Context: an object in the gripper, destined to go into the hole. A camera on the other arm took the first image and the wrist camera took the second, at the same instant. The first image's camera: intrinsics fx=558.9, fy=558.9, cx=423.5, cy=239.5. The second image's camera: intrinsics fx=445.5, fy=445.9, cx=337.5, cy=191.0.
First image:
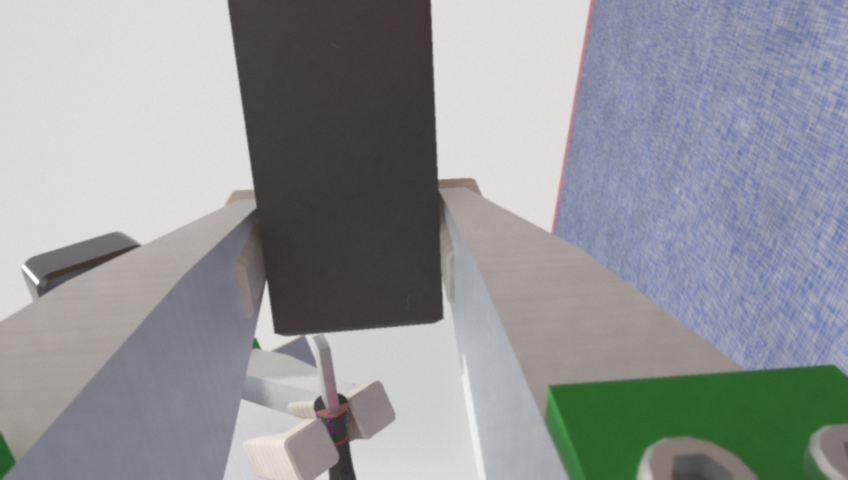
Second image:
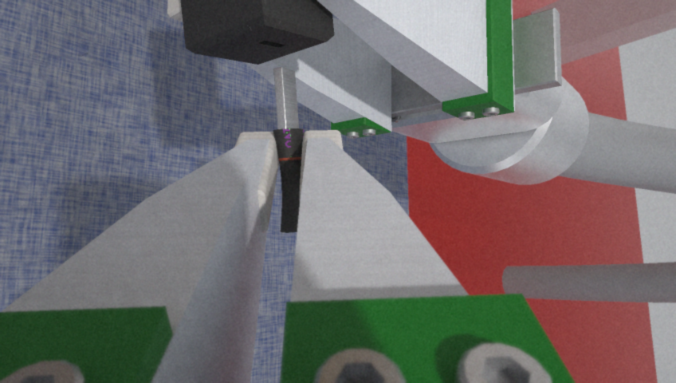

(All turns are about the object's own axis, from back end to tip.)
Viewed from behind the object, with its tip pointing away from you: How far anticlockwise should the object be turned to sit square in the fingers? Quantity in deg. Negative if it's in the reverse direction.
-24
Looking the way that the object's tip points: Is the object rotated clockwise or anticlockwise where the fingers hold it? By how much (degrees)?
24° anticlockwise
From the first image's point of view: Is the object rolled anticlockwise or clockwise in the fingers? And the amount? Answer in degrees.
24° clockwise
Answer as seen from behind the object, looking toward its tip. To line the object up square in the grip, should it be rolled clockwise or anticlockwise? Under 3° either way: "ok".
clockwise
